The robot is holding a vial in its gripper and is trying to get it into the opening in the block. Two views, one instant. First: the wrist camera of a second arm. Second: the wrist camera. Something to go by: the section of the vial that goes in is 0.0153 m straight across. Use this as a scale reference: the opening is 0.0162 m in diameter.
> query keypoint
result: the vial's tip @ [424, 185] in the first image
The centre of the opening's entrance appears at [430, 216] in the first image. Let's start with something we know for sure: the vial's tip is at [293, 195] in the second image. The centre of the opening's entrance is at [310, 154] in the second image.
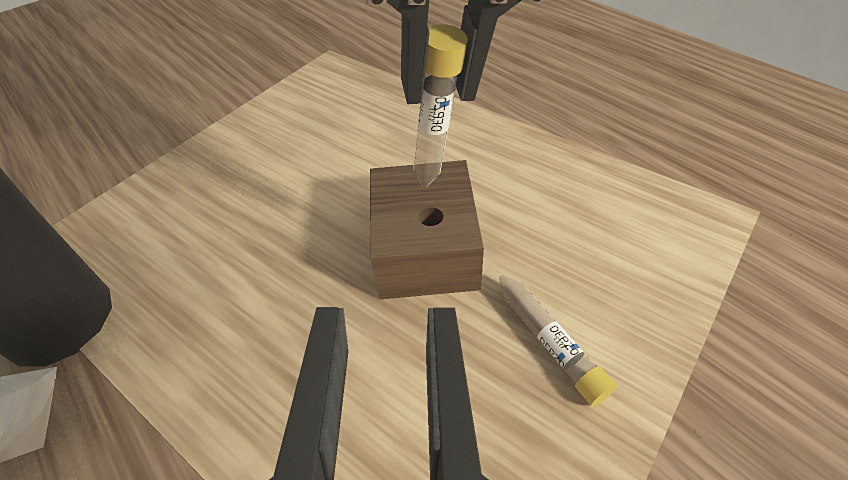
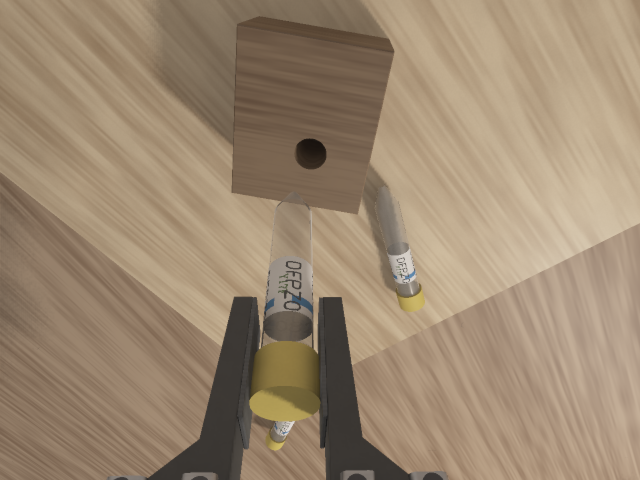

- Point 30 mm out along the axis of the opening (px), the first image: [428, 182]
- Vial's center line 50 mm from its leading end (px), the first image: [434, 119]
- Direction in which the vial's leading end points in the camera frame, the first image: [-0.09, 0.55, 0.83]
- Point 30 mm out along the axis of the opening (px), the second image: [302, 178]
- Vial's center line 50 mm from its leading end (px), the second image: [290, 278]
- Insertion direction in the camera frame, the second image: [0.09, -0.53, 0.84]
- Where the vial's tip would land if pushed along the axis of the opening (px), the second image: [303, 165]
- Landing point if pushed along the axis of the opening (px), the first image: [427, 224]
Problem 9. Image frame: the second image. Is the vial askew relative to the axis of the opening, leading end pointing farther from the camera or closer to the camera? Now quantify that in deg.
Closer, 6°
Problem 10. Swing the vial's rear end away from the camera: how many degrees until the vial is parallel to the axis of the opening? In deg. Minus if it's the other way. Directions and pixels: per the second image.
-6
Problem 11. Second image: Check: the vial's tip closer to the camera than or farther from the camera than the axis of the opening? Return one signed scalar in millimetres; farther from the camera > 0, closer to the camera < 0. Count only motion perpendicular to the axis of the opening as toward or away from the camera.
7
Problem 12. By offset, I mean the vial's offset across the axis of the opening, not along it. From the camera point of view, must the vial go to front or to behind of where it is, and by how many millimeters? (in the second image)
To front, 7 mm
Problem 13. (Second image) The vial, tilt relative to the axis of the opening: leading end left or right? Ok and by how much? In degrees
Left, 9°
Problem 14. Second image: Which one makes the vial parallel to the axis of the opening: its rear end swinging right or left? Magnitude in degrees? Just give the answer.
Left, 9°
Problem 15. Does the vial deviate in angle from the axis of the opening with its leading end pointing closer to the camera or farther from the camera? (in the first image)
Farther
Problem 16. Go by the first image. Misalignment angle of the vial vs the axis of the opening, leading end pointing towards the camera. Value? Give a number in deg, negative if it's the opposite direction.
-7
